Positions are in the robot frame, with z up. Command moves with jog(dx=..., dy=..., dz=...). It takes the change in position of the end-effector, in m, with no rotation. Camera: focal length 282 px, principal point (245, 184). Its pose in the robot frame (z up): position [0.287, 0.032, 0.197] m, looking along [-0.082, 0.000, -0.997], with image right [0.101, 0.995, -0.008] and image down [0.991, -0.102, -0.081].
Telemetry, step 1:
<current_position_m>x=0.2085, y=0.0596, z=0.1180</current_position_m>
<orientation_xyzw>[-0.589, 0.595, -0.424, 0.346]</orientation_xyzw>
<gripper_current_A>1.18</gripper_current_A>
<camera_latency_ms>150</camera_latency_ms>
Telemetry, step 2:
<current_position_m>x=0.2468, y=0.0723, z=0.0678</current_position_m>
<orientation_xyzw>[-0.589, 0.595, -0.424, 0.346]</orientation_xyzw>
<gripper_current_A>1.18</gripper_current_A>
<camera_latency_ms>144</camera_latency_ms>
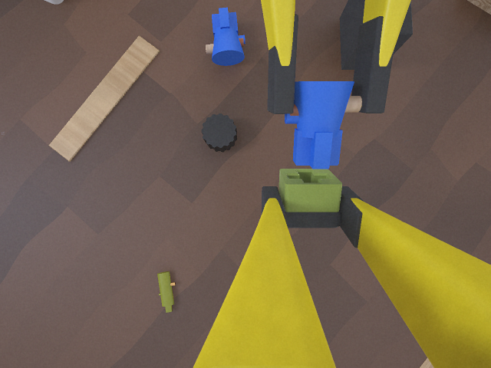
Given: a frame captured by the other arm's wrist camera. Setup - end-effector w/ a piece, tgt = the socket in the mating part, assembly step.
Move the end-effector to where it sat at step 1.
jog(dx=-0.0383, dy=-0.0127, dz=0.0502)
